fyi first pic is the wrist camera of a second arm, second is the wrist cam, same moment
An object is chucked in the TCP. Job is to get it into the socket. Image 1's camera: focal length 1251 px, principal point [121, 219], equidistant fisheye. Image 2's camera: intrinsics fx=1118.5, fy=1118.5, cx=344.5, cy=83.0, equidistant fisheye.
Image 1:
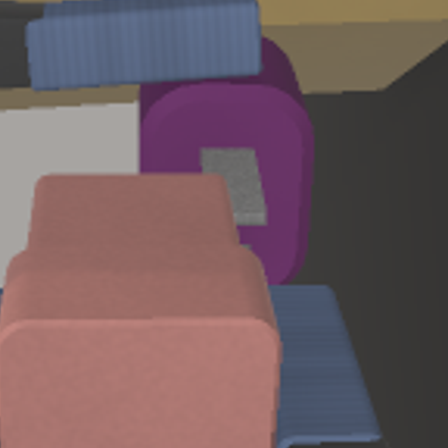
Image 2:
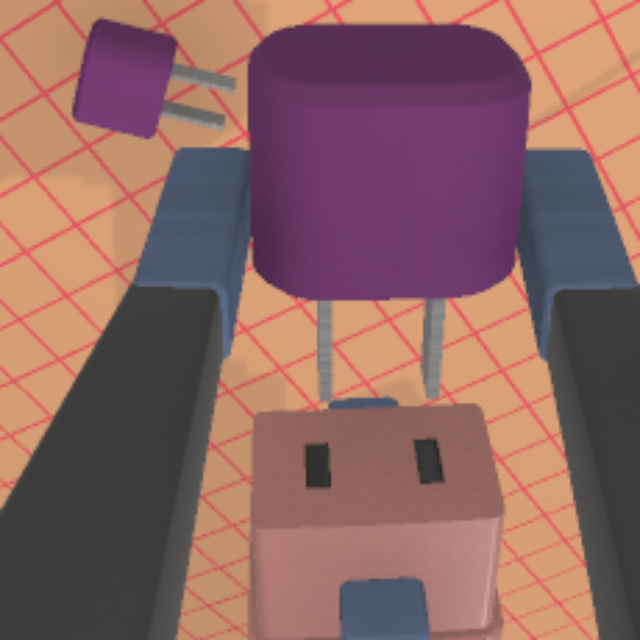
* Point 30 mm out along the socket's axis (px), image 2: [376, 242]
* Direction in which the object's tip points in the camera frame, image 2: [-0.01, 0.93, 0.37]

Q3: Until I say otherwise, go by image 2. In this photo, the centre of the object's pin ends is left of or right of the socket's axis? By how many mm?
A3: Right, 0.3 mm

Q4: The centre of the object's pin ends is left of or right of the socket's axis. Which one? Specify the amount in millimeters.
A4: Right, 0.3 mm

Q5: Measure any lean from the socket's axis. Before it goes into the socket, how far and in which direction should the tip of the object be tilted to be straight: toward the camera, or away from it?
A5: 2° away from the camera
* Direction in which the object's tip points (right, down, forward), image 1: [-0.02, 0.43, -0.90]
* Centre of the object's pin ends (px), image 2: [377, 386]
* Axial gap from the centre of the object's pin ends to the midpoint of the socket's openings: 2.2 mm
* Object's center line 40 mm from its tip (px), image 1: [216, 136]
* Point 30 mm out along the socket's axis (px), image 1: [127, 184]

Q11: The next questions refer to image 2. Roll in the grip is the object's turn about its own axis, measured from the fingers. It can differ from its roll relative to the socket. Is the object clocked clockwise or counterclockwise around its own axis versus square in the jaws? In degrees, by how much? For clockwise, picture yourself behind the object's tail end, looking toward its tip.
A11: Counterclockwise, 4 deg
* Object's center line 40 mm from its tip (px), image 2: [387, 79]
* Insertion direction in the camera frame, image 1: [0.01, 0.41, -0.91]

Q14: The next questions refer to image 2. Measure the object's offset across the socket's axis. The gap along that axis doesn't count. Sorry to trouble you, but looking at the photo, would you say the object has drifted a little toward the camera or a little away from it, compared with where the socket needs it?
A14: away
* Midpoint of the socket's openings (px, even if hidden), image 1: [131, 294]
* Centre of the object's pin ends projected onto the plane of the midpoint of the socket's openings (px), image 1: [236, 283]
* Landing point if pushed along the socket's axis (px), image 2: [377, 400]
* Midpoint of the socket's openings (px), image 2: [373, 463]
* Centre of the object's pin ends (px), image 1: [234, 273]
